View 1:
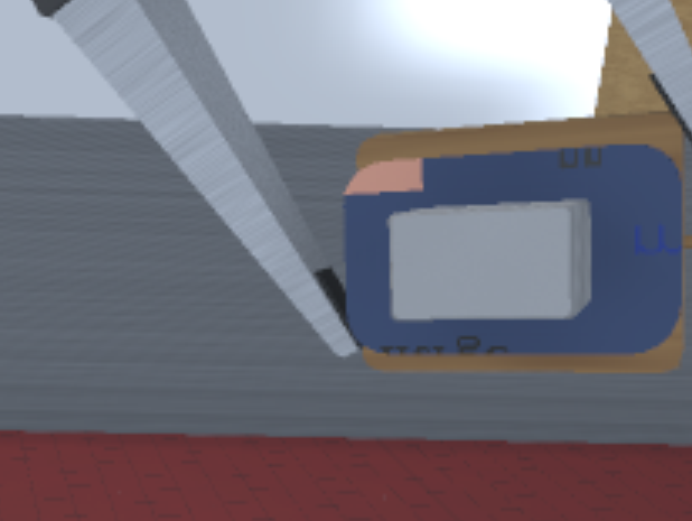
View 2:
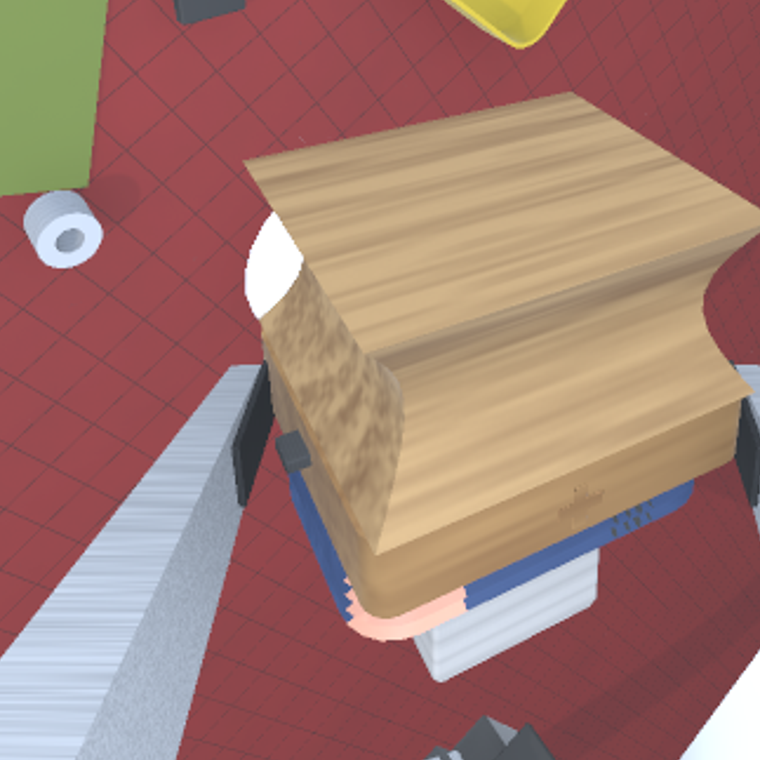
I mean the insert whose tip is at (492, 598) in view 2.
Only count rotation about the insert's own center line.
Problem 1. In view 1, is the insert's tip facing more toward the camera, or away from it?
toward

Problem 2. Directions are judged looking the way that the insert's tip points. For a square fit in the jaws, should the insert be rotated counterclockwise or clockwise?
clockwise
